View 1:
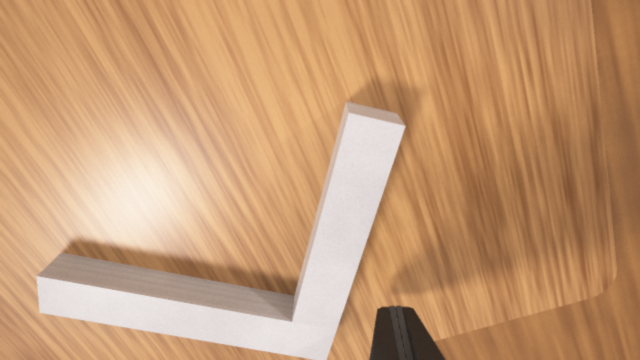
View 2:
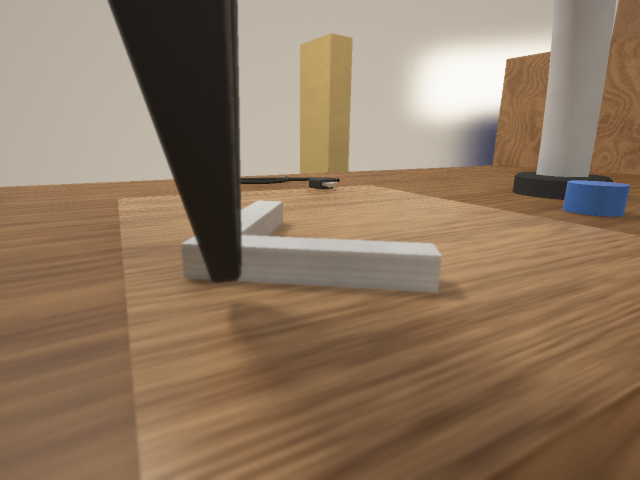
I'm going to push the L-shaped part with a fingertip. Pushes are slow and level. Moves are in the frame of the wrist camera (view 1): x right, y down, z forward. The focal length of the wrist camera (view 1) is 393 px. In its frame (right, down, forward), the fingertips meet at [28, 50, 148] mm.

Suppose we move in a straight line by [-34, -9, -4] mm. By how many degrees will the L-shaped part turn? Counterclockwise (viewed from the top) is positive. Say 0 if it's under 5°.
0

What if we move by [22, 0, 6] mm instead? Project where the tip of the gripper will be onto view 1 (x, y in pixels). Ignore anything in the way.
[446, 307]

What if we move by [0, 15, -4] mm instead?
[395, 355]

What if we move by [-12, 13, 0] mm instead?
[363, 348]

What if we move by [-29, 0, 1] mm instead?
[316, 311]
